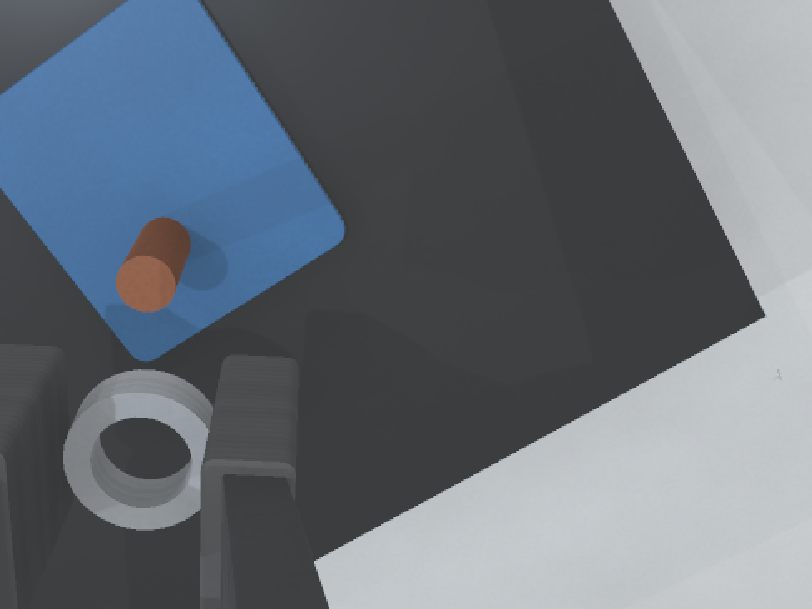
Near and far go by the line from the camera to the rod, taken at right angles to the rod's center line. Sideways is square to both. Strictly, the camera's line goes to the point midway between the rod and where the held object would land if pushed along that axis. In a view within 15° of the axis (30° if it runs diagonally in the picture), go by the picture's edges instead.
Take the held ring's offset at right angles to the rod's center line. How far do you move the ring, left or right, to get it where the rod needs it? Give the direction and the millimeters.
7.8 mm left

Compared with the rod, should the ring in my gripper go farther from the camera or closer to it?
It should go closer to the camera.

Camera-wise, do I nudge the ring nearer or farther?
nearer

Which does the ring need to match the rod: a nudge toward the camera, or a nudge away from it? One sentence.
It needs a nudge toward the camera.
